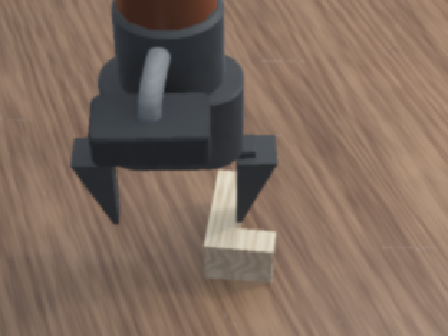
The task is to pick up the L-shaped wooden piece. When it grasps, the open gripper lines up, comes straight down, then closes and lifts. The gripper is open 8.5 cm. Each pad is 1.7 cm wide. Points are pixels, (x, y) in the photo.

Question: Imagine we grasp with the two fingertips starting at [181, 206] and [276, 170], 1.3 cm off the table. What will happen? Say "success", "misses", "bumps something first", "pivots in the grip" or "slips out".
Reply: slips out
